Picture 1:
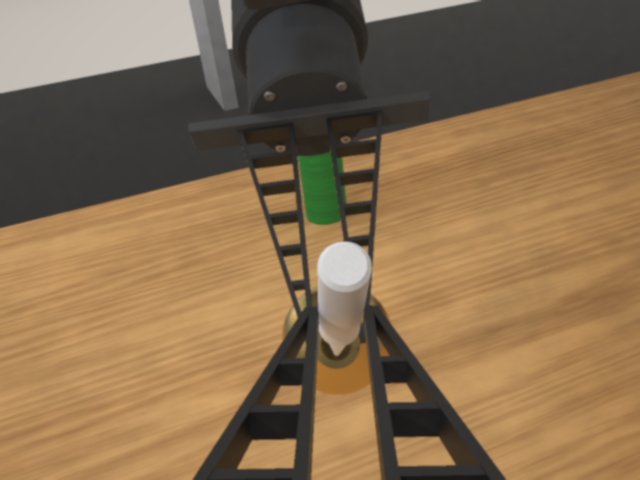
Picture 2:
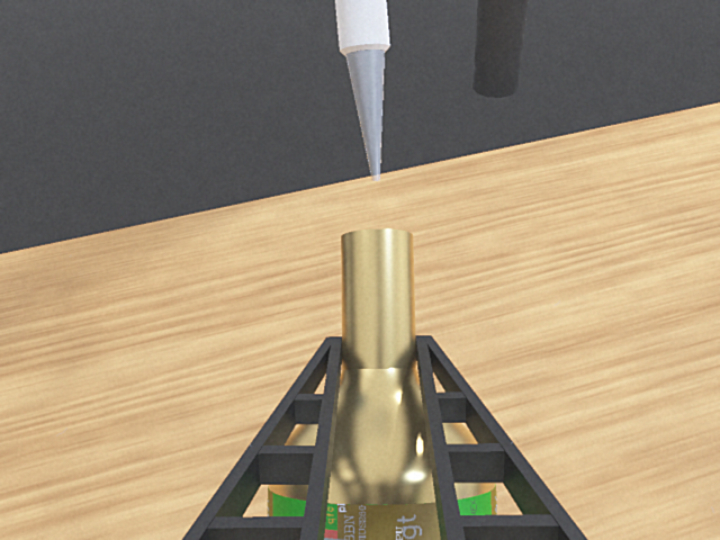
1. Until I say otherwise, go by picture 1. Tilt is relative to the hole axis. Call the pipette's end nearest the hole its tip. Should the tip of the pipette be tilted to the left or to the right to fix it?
The tip should be tilted to the right.

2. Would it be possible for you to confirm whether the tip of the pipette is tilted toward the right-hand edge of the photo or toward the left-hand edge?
It is tilted toward the left-hand edge.

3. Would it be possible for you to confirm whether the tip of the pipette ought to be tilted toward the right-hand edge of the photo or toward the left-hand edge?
It ought to be tilted toward the right-hand edge.

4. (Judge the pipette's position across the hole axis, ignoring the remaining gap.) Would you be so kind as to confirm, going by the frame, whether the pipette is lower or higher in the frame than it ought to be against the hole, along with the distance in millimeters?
Lower, 1.8 mm

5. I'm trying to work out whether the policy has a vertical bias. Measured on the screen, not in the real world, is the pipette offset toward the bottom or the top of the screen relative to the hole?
Bottom

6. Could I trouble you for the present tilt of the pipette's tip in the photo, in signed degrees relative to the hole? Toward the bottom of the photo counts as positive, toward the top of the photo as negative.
+18°

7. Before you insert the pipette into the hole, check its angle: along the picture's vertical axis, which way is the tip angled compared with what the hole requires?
Down

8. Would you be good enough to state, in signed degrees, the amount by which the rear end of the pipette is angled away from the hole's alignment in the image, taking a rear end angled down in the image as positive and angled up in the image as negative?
-18°
